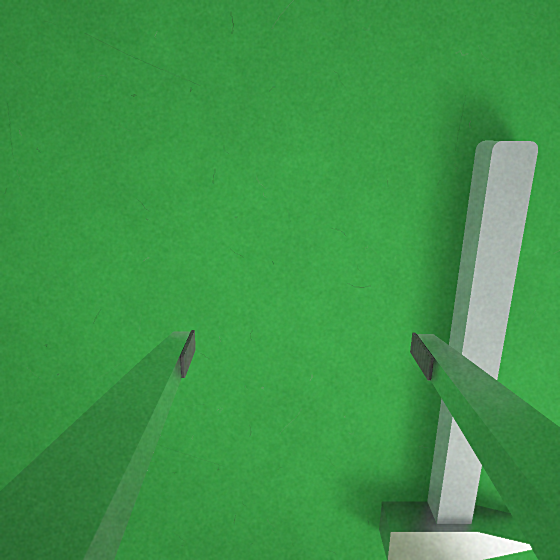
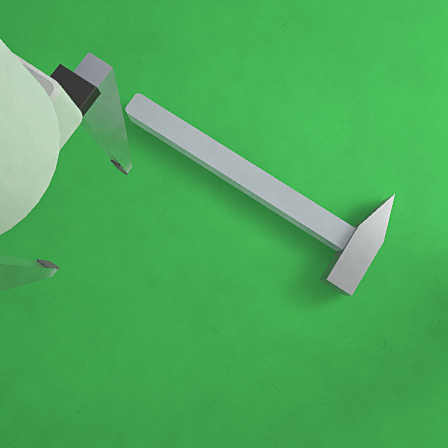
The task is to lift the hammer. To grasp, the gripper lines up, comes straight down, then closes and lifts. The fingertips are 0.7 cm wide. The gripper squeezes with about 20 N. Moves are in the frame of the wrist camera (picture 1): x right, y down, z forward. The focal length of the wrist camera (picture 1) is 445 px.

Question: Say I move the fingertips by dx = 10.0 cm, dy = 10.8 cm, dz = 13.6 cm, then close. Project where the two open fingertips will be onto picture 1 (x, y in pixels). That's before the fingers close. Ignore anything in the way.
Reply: [392, 480] and [504, 481]

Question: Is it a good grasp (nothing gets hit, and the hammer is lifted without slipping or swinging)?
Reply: Yes
